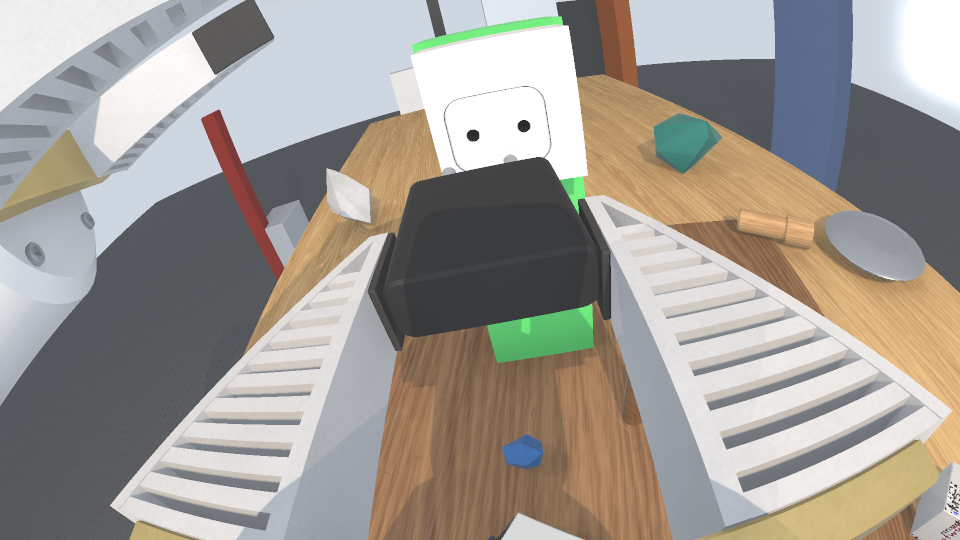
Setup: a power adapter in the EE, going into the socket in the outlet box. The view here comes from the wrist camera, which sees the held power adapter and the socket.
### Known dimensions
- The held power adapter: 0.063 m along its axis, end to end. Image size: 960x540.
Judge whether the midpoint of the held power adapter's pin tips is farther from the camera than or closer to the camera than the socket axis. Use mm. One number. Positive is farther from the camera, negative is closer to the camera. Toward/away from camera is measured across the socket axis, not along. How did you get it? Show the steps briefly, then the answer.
Leading end at (479, 166), socket at (498, 130)
Gap along the axis ≈ 29.3 mm
Pushed straight in, it lands at (479, 139)
Its miss has a component of 7.1 px farther from the camera
Scale that way ≈ 2.56 px/mm
Offset = 7.1 / 2.56 = 2.8 mm
Answer: 2.8
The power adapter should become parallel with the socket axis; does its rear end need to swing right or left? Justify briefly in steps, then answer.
Leading end at (479, 166)
50 mm back along its center line: (489, 255)
If it were straight, that would be at (479, 257)
The difference has a component of 10.3 px right
At about 5.06 px/mm, that's 10.3 / 5.06 = 2.0 mm
Its rear end leans asin(2.0 / 50) = 2° that way, so its leading end points left
Answer: Left
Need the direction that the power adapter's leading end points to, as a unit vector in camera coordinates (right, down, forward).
[-0.04, -0.57, 0.82]
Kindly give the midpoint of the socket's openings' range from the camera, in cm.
15.2 cm
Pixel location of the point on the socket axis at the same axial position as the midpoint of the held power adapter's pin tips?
(502, 156)
